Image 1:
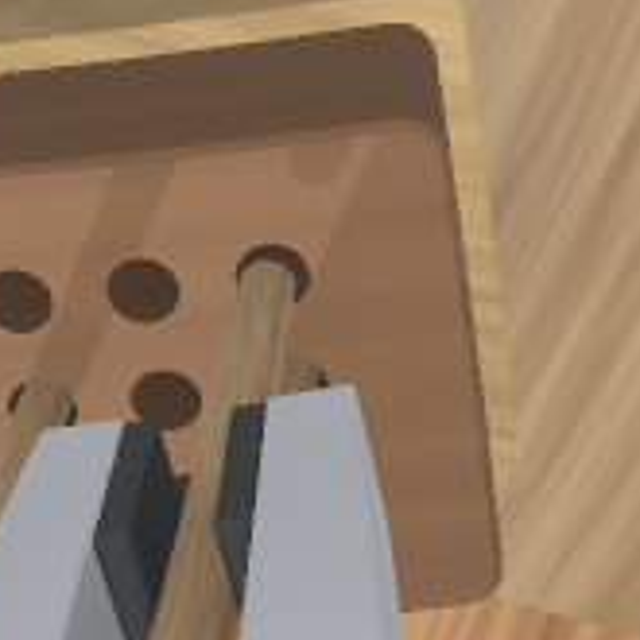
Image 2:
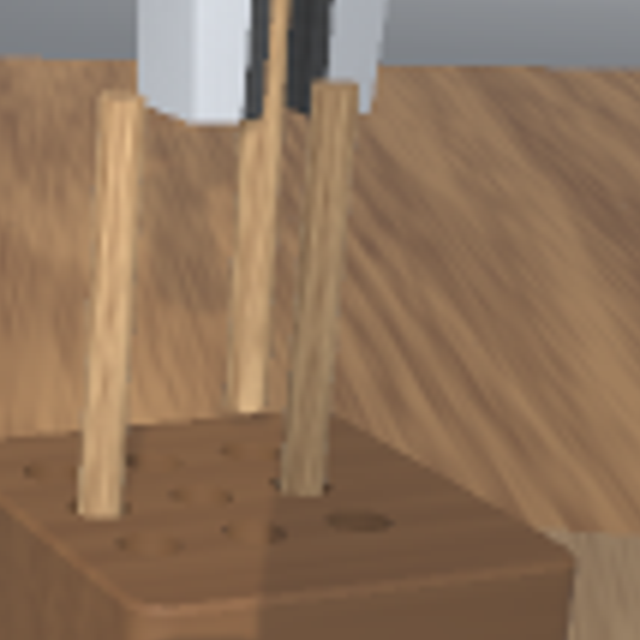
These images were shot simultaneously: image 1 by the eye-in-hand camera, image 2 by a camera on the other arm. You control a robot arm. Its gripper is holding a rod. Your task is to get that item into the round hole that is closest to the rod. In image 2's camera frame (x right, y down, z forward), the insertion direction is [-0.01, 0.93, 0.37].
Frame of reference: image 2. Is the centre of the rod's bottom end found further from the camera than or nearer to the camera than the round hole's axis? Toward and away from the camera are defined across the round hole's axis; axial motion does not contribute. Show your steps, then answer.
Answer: Image 2: tip at [246, 405], round hole at [249, 452]
Image 1: tip at [267, 284], round hole at [272, 277]
Let g be the gap along the axis, d the offset away from image 2's camera, and s the offset to the right in image 2
s ≈ -0.7 mm
In image 2 it looks 4.9 mm out along the axis: 0.95 g + 0.31 d = 4.9
In image 1 it looks 0.6 mm out along the axis: 0.45 g - 0.87 d + 0.21 s = 0.6
Solving: g = 4.7 mm, d = 1.5 mm
Answer: further

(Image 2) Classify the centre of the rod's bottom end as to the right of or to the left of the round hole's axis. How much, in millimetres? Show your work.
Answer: Tip at [246, 405], round hole at [249, 452]
Gap along the axis ≈ 4.7 mm
Pushed straight in, it lands at [243, 447]
Its miss has a component of 6.7 px to the left
Scale that way ≈ 9.57 px/mm
Offset = 6.7 / 9.57 = 0.7 mm
Answer: 0.7 mm left

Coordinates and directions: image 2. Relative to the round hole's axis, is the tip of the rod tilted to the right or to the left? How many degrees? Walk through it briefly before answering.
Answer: Tip at [246, 405]
20 mm back along its center line: [255, 220]
If it were straight, that would be at [260, 219]
The difference has a component of 4.8 px to the left
At about 9.86 px/mm, that's 4.8 / 9.86 = 0.5 mm
Its rear end leans asin(0.5 / 20) = 1° that way, so its tip points to the right
Answer: 1 degree right

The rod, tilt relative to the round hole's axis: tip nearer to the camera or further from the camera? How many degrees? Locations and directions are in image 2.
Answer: 1 degree further
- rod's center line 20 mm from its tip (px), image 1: [241, 407]
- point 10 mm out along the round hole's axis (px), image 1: [265, 331]
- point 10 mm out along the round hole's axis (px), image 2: [256, 361]
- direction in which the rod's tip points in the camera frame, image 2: [0.02, 0.92, 0.38]
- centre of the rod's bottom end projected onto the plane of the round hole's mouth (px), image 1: [270, 260]
